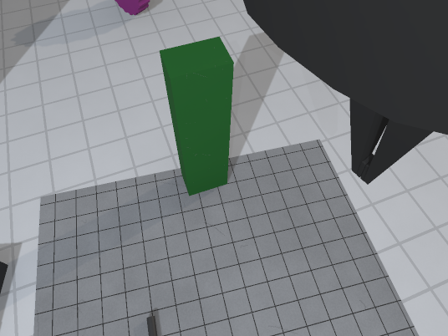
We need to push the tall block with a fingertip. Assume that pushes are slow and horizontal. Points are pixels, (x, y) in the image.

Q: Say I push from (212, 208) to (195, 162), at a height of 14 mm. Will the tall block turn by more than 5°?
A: Yes
